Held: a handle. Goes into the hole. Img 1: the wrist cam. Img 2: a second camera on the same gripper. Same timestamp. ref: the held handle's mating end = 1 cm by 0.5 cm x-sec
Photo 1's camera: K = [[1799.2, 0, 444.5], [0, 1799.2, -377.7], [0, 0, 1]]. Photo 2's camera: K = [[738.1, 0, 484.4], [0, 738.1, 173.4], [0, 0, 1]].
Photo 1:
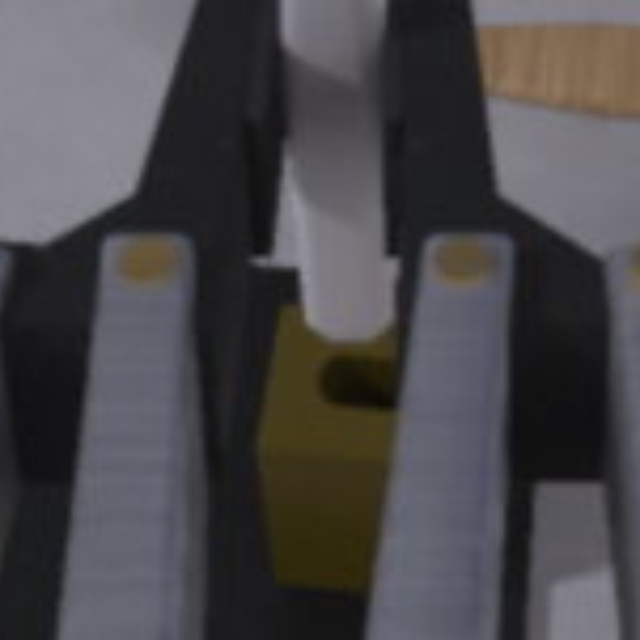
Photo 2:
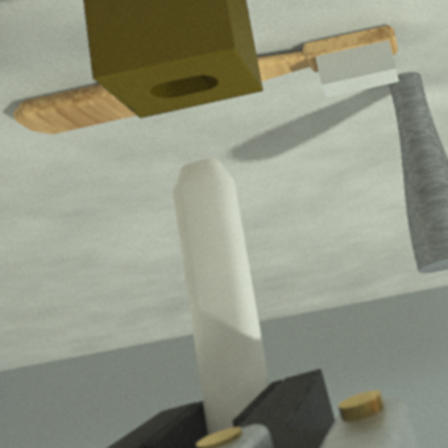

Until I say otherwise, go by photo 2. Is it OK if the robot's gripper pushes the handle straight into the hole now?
Not yet. Twist the handle 6 deg clockwise, as seen from its rear end. Move the handle 0.5 mm left and 1.6 mm to the far side. Then guide it straight in.
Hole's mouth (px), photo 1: [365, 382]
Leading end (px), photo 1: [351, 328]
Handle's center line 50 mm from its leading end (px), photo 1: [333, 62]
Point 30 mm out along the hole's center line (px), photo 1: [357, 247]
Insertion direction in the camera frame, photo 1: [0.00, 0.76, 0.65]
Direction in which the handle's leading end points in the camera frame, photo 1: [0.00, 0.76, 0.65]
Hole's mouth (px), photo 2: [184, 86]
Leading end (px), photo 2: [200, 164]
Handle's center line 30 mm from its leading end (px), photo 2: [228, 342]
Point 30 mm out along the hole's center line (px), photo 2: [210, 252]
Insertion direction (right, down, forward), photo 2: [-0.25, -0.93, 0.27]
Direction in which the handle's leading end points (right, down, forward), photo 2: [-0.25, -0.93, 0.27]
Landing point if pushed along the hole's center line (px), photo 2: [187, 82]
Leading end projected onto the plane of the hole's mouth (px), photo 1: [355, 393]
